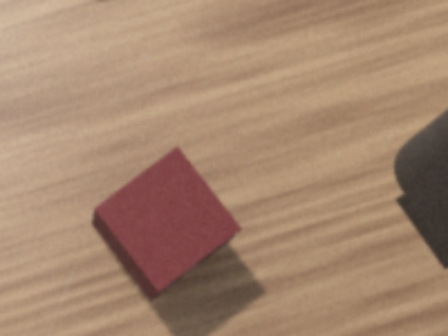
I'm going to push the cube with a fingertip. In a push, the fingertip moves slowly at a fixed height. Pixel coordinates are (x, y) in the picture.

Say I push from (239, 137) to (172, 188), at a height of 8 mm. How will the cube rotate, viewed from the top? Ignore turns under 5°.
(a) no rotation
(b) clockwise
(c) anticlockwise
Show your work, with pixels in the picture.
In the picture, it goes mostly left.
The center of mass is at (163, 226).
The push's line passes above the center of mass.
Pushing left, above the center of mass, turns it counterclockwise.
Answer: c
